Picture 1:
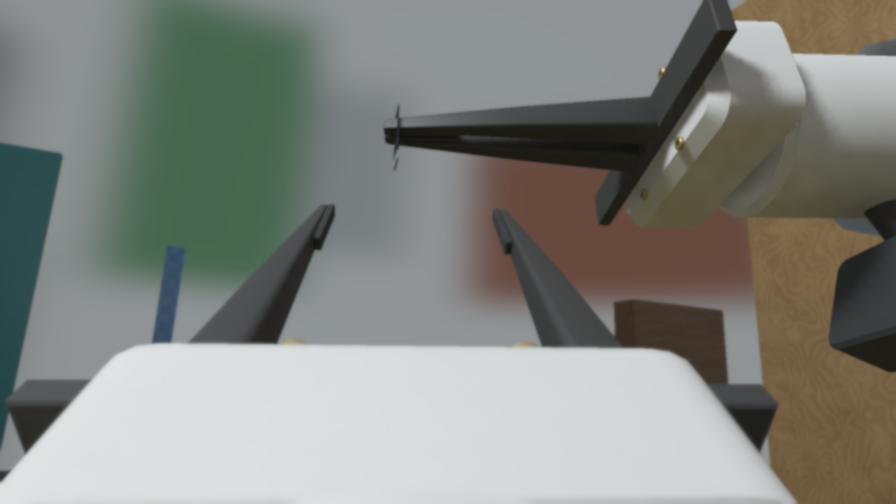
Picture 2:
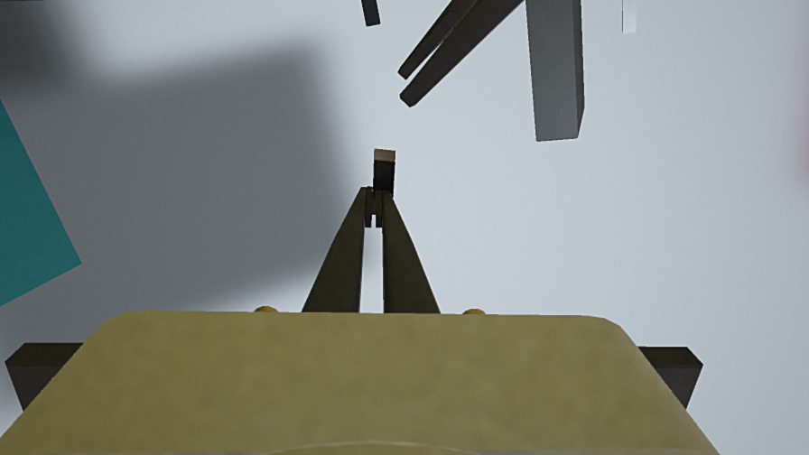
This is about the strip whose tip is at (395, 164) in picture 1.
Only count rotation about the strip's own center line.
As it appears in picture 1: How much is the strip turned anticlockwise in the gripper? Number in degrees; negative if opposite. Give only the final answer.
-12

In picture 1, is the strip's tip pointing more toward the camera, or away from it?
toward

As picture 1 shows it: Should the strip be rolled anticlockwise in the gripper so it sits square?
yes
